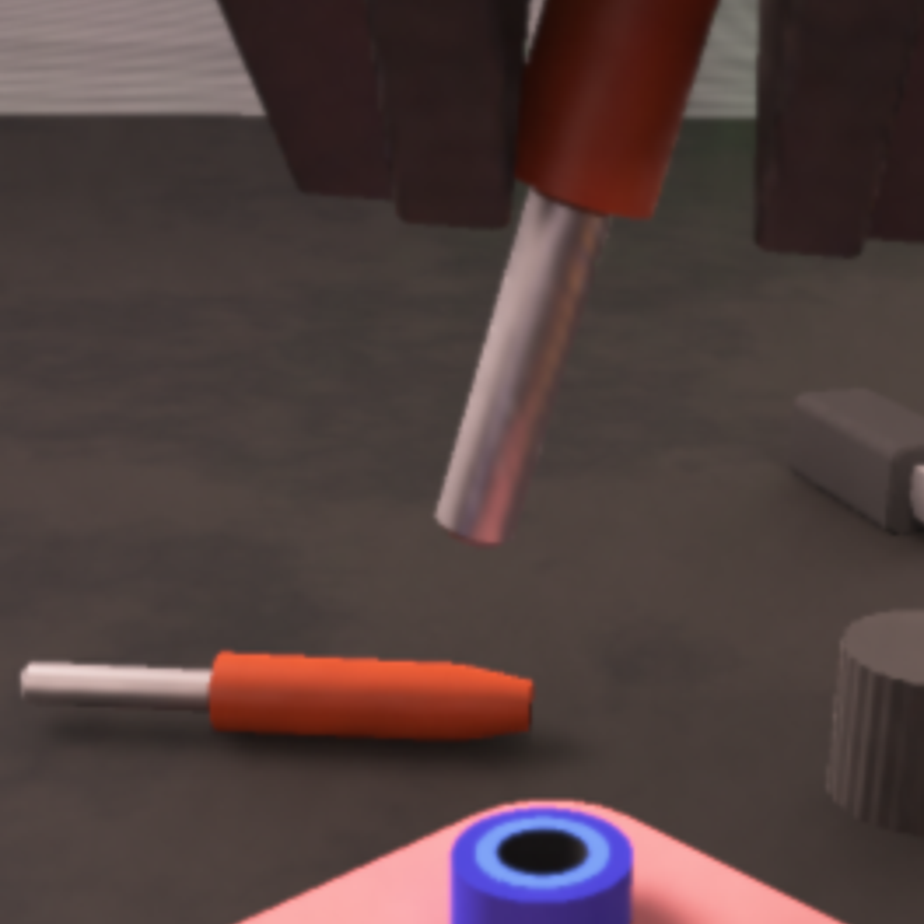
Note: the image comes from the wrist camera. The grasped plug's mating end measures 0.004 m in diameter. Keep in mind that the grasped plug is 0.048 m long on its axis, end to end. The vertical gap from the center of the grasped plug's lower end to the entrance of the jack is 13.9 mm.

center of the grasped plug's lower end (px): [472, 535]
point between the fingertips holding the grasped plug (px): [641, 79]
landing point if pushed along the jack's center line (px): [470, 779]

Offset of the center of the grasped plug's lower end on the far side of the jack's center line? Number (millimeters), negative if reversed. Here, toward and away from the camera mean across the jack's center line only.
+7.5

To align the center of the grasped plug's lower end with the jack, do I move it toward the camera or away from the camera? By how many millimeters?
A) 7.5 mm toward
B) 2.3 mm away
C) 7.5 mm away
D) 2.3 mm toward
A
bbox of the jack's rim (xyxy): [495, 828, 589, 877]
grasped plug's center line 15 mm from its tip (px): [557, 251]

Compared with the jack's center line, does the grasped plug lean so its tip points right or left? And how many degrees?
left, 15°

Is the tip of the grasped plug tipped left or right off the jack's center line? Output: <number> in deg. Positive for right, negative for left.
-15
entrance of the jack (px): [542, 852]
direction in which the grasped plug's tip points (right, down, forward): [-0.33, 0.88, 0.33]
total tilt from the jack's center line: 15°
